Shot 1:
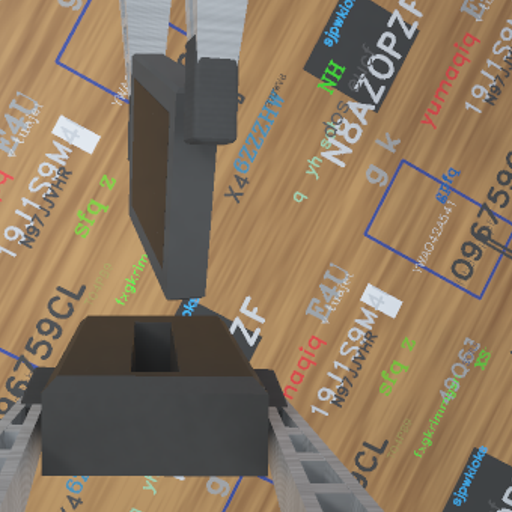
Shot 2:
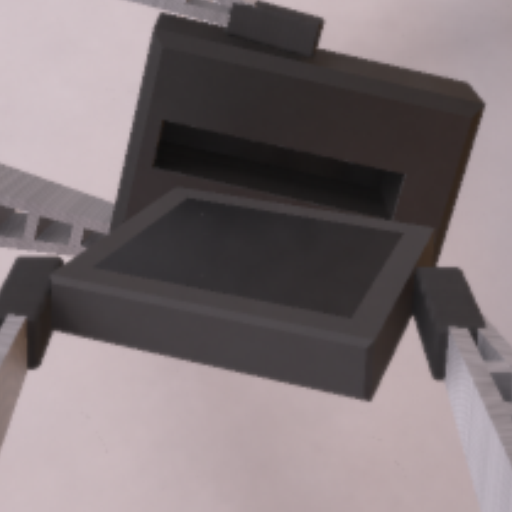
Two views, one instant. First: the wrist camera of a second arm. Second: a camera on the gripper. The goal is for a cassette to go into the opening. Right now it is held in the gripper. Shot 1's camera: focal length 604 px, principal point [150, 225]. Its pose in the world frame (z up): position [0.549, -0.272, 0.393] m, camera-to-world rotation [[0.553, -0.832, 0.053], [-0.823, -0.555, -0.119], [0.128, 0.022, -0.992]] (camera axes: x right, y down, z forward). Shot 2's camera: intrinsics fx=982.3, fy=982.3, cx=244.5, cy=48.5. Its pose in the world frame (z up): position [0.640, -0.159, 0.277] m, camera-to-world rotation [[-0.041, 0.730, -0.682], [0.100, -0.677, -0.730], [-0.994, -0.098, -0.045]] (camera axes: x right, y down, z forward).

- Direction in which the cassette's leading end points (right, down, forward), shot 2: [0.35, -0.16, 0.92]
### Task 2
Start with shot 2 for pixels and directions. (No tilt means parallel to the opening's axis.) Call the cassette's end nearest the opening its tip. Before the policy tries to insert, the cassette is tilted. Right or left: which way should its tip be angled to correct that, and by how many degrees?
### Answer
Left, 20 degrees
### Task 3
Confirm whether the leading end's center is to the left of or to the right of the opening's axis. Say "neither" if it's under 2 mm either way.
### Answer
Right
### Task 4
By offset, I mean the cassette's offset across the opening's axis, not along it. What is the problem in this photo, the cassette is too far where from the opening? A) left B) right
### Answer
B
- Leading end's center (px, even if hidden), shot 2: [299, 228]
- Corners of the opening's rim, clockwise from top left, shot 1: [135, 322], [170, 322], [179, 371], [130, 371]
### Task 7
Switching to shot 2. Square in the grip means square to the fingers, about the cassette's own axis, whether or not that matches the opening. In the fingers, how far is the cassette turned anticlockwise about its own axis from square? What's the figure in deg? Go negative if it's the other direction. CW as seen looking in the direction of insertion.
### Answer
-1
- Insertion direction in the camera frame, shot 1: [-0.01, 1.00, 0.05]
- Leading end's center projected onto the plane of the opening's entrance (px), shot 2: [294, 183]
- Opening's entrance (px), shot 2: [278, 171]
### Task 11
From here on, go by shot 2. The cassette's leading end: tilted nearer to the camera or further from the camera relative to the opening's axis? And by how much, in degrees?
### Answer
6° further
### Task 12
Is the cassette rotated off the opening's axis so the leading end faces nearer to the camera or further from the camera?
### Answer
Further
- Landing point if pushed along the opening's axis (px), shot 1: [161, 339]
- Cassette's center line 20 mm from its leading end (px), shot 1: [165, 168]
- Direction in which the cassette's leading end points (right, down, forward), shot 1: [-0.03, 0.92, 0.40]
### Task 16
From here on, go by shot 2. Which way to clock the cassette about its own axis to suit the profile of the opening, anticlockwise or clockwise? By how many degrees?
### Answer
12° clockwise
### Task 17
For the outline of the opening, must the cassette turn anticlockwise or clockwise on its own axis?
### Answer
Clockwise
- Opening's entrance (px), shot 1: [153, 342]
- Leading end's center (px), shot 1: [161, 253]
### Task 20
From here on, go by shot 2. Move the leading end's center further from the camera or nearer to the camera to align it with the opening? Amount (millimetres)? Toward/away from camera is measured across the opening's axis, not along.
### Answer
2.6 mm nearer
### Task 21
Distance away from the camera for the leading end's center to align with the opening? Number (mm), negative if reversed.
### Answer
-2.6
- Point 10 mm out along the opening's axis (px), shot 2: [280, 192]
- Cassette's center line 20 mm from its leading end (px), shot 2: [257, 274]
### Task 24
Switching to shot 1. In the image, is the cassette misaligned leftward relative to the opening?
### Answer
No
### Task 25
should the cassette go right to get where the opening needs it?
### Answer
no
